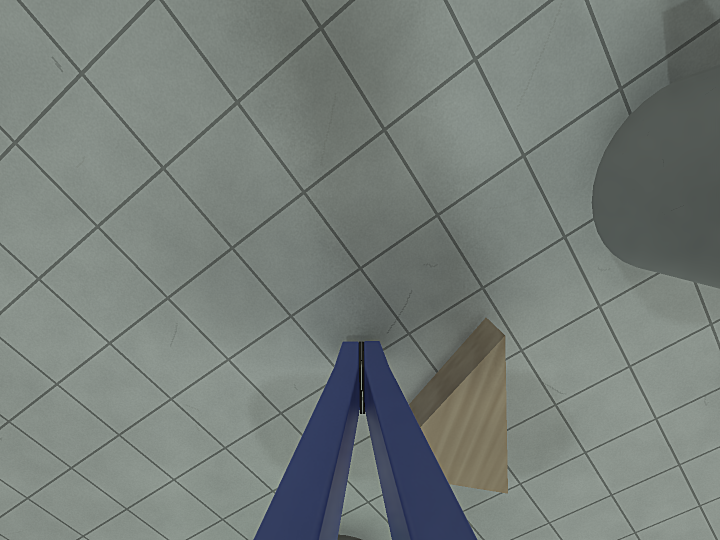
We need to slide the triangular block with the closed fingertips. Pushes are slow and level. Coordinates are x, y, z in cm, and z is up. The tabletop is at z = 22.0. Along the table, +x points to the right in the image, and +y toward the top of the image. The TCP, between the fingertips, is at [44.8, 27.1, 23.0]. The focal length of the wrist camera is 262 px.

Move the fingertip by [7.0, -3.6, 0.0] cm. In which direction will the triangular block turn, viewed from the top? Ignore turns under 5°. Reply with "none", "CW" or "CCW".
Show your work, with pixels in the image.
The push goes from [361, 362] to [512, 430].
In the image, it goes mostly right.
The center of mass is at [455, 424].
The push's line passes above the center of mass.
Pushing right, above the center of mass, turns it clockwise.
Answer: CW
